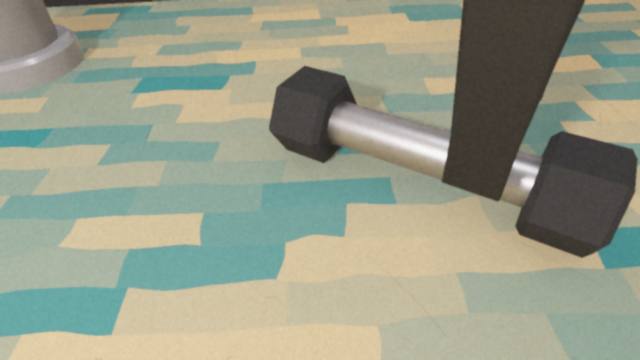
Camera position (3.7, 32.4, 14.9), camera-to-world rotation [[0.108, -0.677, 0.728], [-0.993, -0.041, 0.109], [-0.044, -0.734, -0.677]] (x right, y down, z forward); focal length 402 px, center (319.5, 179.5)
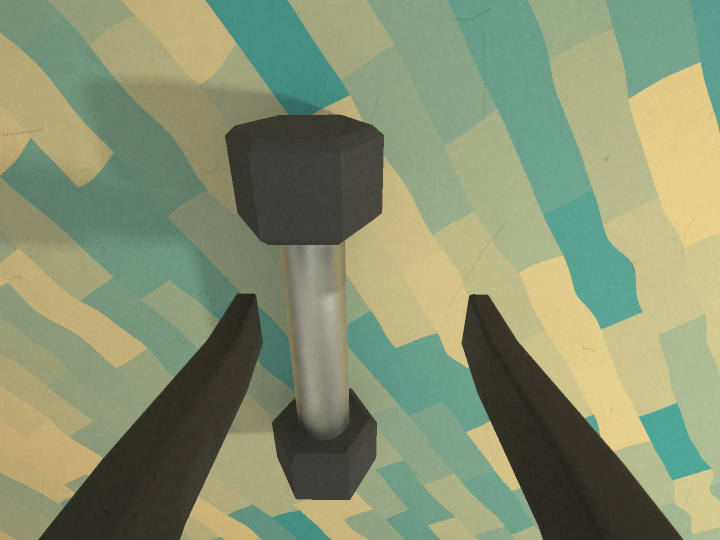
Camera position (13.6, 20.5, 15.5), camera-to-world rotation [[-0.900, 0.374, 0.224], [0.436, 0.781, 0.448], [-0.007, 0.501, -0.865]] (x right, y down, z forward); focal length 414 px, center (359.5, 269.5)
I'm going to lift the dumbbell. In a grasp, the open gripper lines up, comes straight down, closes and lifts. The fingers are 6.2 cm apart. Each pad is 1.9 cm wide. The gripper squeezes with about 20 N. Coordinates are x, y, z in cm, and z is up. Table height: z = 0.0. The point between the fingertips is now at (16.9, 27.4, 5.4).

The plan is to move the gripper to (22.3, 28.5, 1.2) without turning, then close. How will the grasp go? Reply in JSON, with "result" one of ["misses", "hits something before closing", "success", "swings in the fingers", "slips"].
{"result": "hits something before closing"}

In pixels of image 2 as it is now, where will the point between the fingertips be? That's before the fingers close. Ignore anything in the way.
(258, 323)
